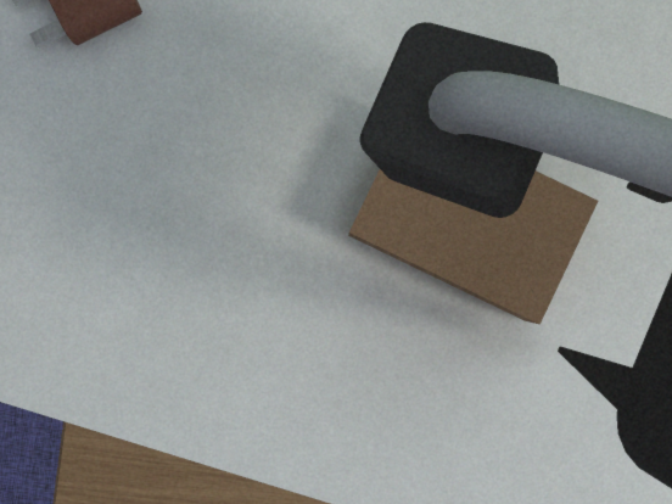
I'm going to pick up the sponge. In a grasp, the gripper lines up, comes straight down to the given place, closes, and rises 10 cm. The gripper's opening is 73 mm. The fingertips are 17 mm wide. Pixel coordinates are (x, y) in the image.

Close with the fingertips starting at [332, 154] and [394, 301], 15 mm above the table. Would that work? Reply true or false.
false
